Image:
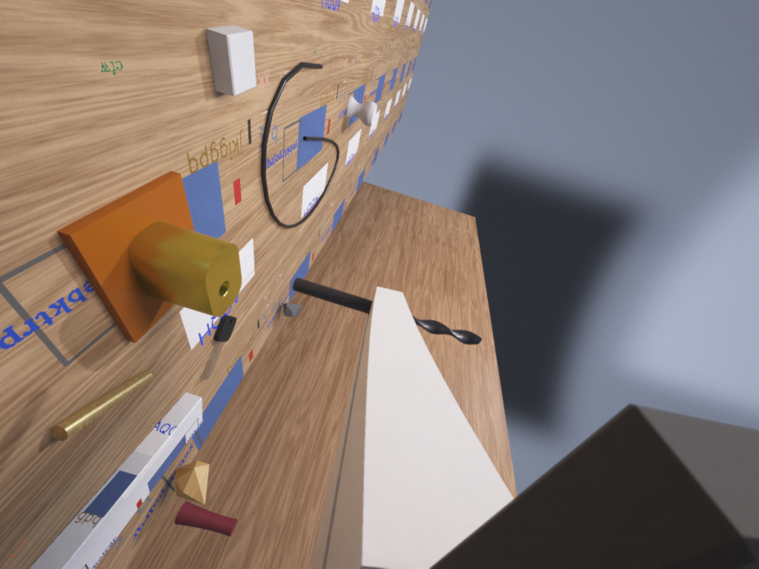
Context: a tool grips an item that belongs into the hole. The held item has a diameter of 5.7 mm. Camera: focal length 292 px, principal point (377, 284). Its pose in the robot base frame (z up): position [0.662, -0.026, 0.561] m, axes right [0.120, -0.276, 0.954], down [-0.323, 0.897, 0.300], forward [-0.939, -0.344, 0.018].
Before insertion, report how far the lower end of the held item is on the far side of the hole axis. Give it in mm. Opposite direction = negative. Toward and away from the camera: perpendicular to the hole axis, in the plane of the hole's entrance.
-8.2
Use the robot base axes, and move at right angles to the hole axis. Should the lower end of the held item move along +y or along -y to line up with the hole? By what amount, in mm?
+y, 8.8 mm
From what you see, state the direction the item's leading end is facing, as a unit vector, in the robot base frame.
[0.00, 0.00, -1.00]
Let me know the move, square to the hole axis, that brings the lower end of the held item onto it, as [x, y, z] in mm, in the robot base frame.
[-10.4, 8.8, 0.0]
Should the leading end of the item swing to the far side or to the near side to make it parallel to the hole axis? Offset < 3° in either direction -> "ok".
ok
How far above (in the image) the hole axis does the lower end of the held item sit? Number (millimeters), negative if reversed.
10.9
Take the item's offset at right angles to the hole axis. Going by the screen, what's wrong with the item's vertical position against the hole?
It's high
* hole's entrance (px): (224, 289)
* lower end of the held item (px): (294, 283)
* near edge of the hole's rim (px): (220, 288)
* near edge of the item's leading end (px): (293, 283)
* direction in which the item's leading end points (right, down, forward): [-0.95, -0.30, -0.02]
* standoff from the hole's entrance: 29.9 mm
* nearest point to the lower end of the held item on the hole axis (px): (290, 309)
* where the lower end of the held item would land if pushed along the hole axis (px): (224, 261)
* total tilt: 0°
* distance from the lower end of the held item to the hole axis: 13.6 mm
